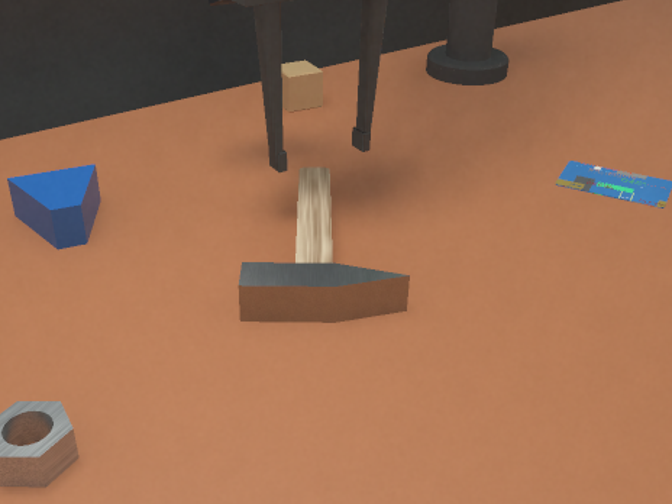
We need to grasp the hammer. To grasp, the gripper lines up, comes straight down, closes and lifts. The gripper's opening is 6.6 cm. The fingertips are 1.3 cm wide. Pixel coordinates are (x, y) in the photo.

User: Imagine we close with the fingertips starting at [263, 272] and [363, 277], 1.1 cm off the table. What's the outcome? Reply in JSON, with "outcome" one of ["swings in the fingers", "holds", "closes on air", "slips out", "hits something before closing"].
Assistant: {"outcome": "holds"}
